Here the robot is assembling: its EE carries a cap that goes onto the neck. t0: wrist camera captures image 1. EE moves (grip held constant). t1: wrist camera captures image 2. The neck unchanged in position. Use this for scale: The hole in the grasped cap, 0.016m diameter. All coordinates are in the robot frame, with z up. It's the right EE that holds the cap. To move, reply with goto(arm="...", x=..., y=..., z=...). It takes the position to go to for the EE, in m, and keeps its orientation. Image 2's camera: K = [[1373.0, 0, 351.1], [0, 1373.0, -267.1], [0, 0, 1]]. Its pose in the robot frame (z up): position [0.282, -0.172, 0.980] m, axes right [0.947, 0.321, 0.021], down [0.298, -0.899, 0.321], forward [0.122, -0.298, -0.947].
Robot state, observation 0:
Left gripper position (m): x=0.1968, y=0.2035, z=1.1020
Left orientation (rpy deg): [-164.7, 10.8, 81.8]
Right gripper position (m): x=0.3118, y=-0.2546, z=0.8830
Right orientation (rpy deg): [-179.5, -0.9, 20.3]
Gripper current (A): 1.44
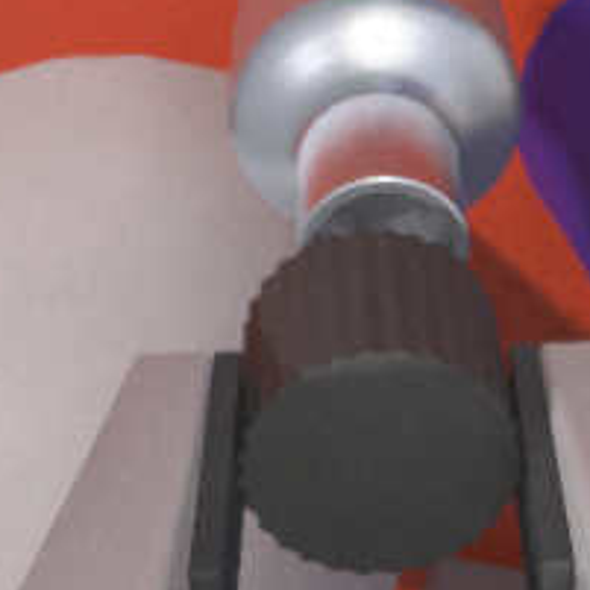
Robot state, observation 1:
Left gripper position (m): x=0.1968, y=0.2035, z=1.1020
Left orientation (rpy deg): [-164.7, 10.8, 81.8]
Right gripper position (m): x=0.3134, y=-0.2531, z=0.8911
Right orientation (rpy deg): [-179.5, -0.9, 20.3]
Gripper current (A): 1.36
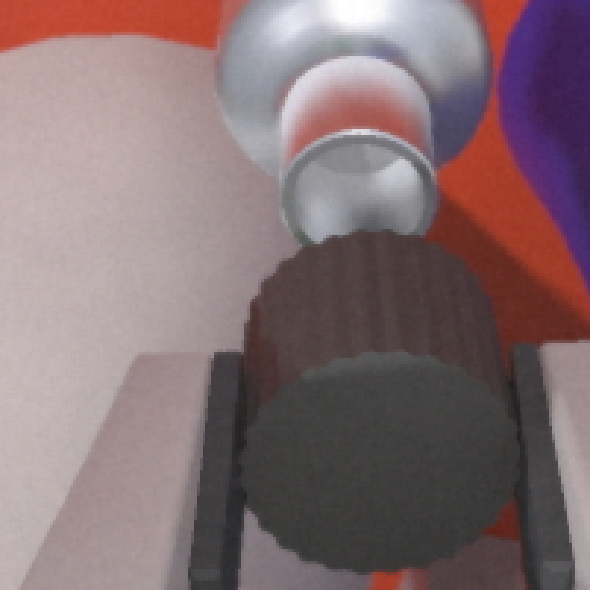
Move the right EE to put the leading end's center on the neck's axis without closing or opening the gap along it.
goto(arm="right", x=0.3116, y=-0.2496, z=0.8911)
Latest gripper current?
1.36 A
